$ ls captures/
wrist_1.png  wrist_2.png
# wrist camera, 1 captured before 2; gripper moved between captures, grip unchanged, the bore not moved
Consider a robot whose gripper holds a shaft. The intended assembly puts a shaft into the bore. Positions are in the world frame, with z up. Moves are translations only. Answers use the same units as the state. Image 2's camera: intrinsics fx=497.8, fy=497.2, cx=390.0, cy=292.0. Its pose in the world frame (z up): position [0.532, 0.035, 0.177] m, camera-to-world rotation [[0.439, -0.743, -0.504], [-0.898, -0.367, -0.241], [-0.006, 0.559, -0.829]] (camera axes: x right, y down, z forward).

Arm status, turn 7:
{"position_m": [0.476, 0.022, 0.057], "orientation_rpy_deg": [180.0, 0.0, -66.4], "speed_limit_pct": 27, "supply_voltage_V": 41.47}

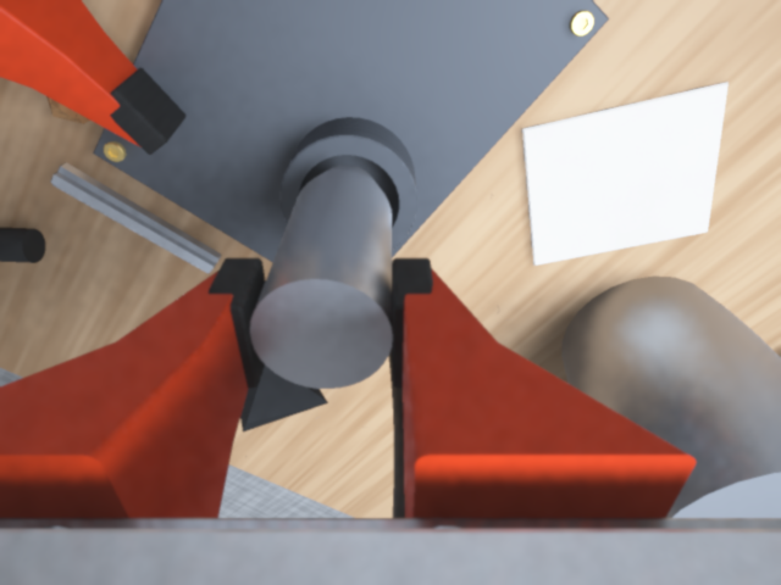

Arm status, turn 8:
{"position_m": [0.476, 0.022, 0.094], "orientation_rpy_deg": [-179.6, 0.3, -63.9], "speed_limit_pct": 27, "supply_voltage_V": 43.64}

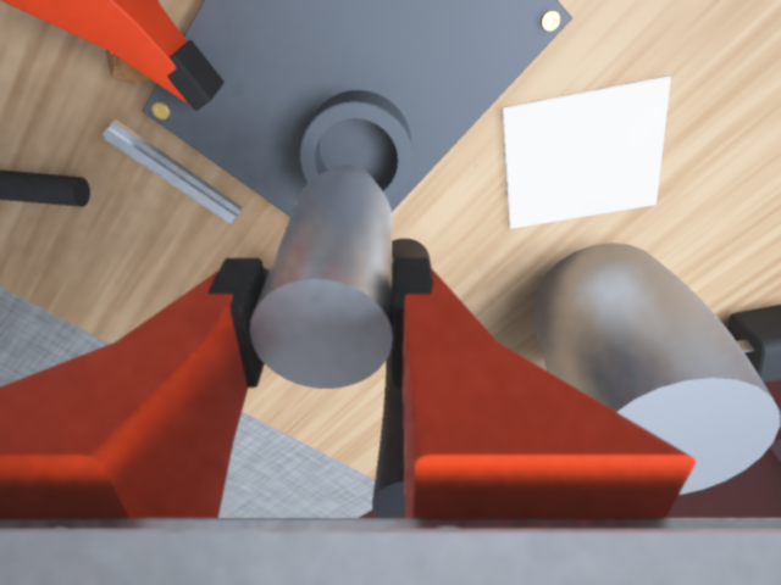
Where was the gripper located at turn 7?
[0.476, 0.022, 0.057]
